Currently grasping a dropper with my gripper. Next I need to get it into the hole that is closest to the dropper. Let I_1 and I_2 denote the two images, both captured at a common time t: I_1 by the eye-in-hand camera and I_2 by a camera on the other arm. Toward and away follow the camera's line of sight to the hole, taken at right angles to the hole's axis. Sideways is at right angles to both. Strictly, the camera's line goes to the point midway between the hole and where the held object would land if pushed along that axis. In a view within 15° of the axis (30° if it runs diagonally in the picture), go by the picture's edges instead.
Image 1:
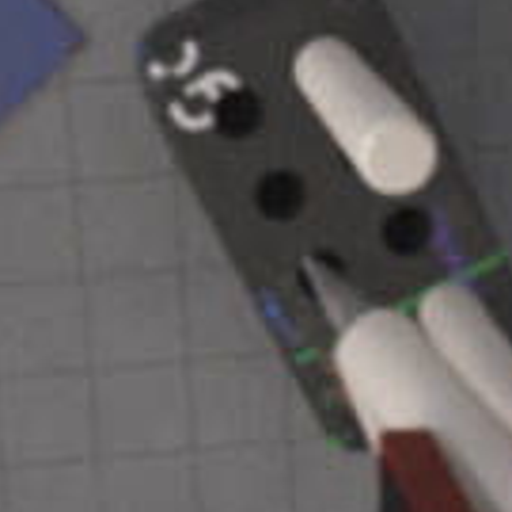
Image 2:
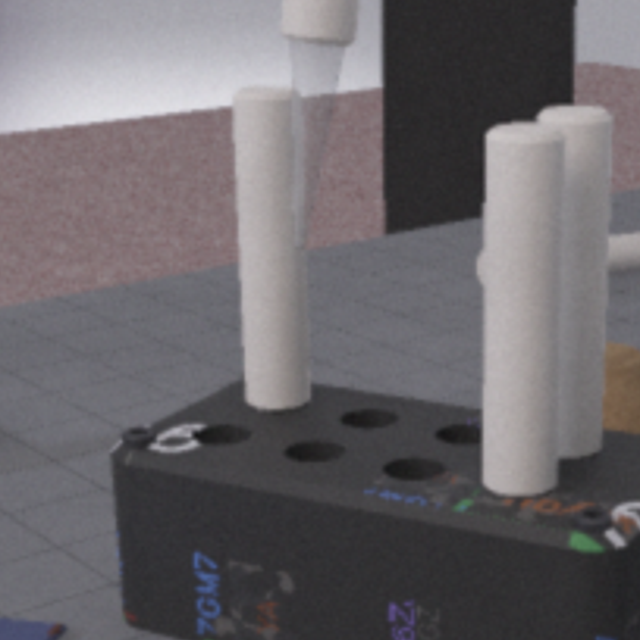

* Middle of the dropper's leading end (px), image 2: [300, 247]
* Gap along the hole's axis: 34 mm
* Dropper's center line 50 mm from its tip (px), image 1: [435, 412]
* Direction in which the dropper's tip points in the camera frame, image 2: [-0.10, 0.95, 0.29]

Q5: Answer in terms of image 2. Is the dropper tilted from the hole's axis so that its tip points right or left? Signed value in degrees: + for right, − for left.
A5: -7

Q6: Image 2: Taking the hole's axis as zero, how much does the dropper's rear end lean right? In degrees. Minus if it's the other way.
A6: 7
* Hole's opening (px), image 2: [315, 451]
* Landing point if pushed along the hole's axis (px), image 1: [275, 191]
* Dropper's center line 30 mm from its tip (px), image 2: [317, 48]
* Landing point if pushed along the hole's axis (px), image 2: [306, 451]

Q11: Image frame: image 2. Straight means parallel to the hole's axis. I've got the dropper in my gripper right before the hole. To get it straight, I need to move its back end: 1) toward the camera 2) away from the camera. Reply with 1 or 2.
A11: 1

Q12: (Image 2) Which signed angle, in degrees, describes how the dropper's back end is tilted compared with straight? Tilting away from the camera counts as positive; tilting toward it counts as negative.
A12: +4°
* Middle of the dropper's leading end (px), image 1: [307, 260]
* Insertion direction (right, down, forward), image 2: [0.01, 0.93, 0.36]
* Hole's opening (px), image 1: [281, 195]
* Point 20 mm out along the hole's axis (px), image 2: [311, 332]
